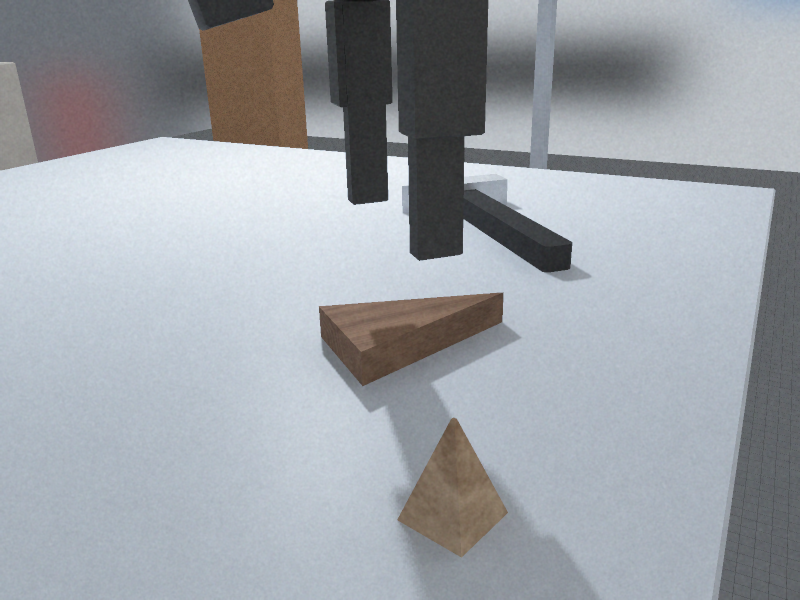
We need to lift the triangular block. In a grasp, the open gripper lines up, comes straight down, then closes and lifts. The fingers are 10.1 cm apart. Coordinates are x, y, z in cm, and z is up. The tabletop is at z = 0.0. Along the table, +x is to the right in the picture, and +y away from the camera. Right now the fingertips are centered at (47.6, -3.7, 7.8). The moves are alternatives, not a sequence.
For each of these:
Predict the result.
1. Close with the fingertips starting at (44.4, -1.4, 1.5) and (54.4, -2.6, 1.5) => A finger hits the triangular block on the way in.
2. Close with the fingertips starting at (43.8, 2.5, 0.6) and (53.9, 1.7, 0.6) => The fingers miss it, and close on air.
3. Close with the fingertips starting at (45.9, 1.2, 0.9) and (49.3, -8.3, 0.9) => It's held firmly, and lifts cleanly.
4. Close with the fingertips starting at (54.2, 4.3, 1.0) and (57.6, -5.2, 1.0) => The fingers miss it, and close on air.
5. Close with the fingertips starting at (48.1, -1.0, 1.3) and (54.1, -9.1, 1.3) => A finger hits the triangular block on the way in.
